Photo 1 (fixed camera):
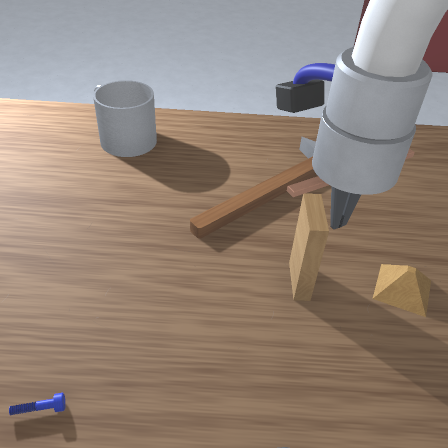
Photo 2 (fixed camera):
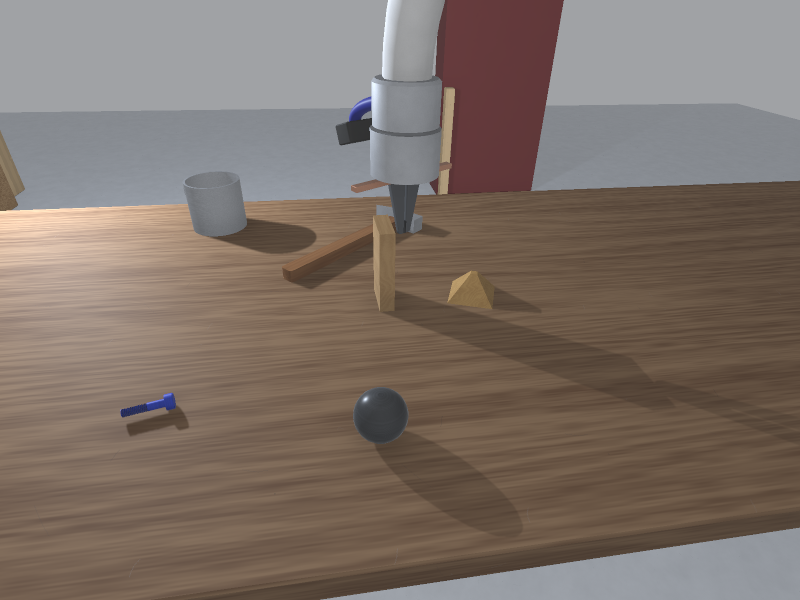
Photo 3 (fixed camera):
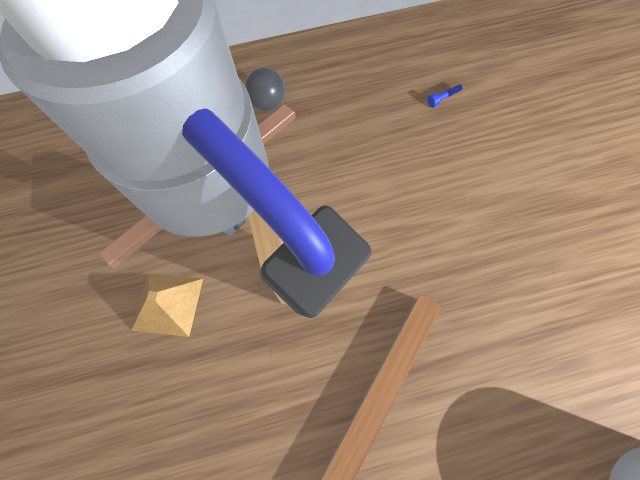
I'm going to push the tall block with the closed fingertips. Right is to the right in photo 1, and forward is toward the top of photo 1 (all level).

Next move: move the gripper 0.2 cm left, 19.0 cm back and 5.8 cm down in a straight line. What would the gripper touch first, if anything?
Nothing
